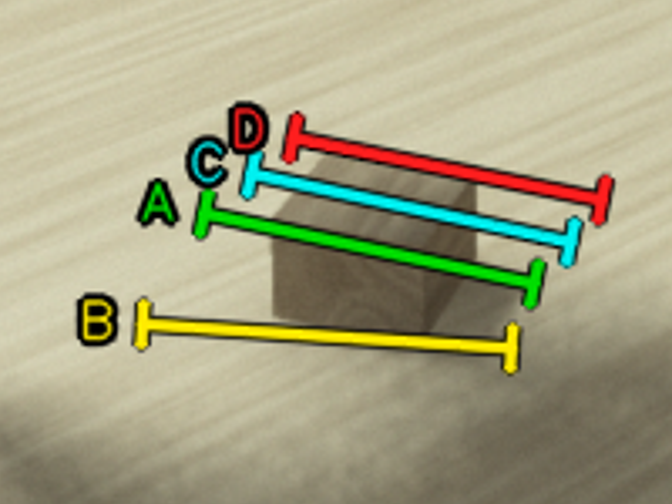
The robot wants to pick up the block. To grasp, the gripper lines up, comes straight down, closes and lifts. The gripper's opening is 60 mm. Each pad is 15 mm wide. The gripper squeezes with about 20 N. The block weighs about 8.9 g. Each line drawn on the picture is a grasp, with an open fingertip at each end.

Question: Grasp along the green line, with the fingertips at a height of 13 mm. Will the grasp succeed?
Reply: Yes.
